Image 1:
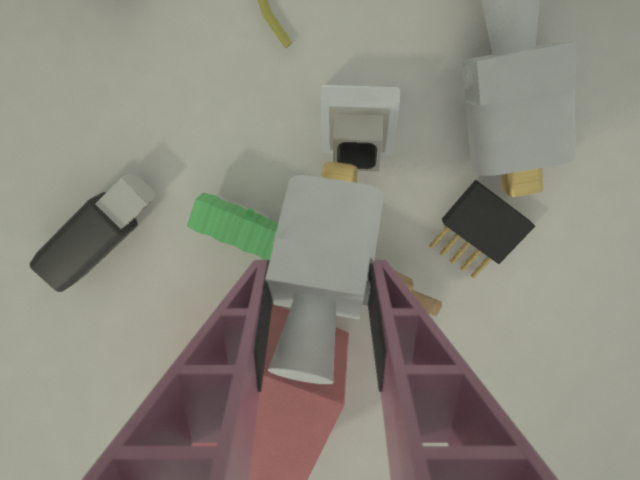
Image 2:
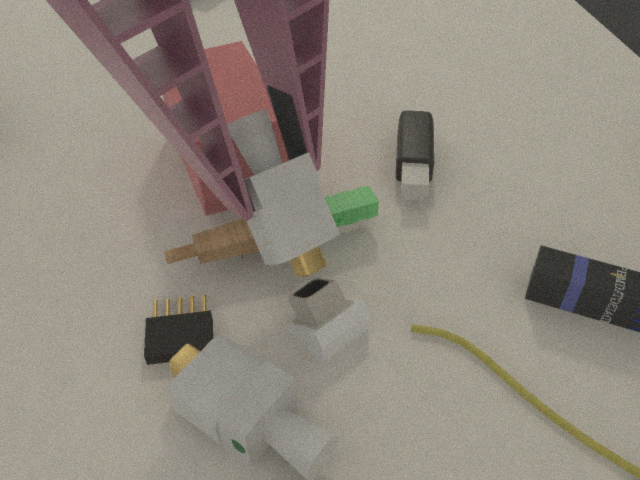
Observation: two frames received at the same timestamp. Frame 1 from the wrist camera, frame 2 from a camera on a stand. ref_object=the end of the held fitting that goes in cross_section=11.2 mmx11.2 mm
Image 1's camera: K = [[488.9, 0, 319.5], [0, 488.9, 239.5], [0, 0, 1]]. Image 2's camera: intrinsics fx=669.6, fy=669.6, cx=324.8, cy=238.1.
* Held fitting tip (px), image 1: [340, 172]
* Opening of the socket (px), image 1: [356, 156]
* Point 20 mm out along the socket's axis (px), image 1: [354, 205]
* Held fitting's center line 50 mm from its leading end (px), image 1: [312, 318]
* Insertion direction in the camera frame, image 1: [0.08, -0.85, 0.52]
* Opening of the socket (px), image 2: [311, 288]
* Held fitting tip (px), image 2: [312, 271]
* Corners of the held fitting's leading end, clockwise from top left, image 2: [295, 277], [316, 266], [328, 265], [307, 276]
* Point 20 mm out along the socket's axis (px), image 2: [290, 245]
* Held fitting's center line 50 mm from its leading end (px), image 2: [263, 156]
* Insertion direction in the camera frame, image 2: [0.41, 0.87, 0.28]
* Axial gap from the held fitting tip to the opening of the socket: 4.8 mm
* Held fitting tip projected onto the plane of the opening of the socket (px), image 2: [316, 281]
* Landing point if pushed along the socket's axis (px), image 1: [341, 161]

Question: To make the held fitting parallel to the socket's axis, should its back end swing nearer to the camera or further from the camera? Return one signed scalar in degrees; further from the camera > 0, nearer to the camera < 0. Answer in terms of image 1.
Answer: -7

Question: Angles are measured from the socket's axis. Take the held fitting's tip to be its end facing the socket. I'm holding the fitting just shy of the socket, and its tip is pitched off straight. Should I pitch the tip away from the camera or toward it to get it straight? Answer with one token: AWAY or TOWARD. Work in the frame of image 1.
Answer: AWAY

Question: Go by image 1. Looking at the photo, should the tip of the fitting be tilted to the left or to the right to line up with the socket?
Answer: To the left.

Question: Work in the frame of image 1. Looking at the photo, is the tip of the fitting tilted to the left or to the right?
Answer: To the right.

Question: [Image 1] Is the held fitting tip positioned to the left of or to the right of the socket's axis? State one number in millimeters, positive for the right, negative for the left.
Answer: -4.9

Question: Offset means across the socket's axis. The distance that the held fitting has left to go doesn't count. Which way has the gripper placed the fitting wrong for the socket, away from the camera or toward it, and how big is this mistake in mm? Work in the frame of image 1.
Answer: Away from the camera, 3.0 mm.

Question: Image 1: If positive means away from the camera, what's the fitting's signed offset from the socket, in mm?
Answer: +3.0 mm
